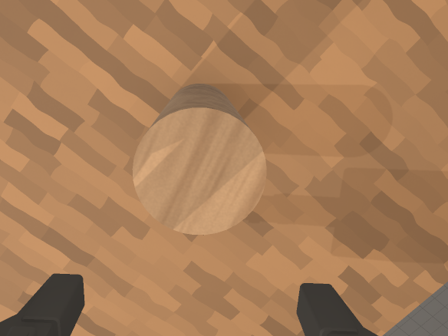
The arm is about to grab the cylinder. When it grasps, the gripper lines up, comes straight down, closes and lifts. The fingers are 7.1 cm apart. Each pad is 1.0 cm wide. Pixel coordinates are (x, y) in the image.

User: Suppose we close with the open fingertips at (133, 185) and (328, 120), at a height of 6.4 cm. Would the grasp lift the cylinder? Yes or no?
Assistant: Yes
